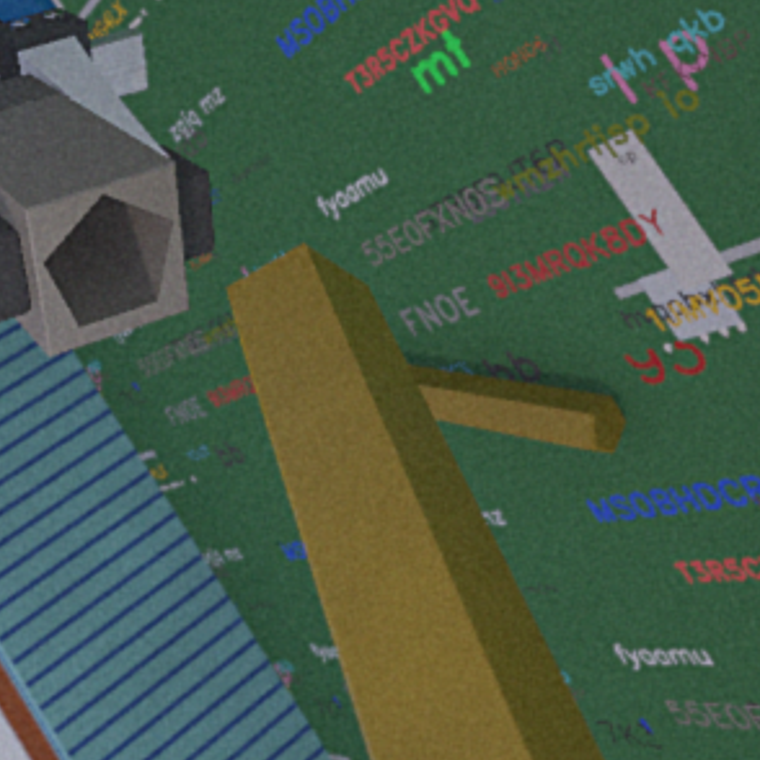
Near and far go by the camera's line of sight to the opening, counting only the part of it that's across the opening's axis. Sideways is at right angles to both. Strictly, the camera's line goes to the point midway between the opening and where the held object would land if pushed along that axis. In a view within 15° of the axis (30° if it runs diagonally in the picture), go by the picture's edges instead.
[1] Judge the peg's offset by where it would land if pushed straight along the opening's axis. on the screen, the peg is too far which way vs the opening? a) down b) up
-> b
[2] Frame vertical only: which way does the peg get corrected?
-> Toward the bottom
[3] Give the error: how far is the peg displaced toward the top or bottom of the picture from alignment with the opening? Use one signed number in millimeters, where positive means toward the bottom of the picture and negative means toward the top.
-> -12 mm
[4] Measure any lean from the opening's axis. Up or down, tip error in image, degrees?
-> Up 20°
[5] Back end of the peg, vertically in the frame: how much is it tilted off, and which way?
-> 20°, down
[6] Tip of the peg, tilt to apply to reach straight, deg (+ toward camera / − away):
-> 9°
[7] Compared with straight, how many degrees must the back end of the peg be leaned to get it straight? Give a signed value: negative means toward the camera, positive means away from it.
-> +9°
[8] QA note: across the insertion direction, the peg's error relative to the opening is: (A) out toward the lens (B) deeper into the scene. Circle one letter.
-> B
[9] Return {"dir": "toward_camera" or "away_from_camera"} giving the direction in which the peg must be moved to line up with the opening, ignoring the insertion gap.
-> {"dir": "toward_camera"}
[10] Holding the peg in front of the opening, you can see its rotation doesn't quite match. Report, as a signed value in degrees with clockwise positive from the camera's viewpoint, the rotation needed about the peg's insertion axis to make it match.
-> -8 degrees
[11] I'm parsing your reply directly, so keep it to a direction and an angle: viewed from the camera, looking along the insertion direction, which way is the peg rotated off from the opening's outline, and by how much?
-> clockwise 8°
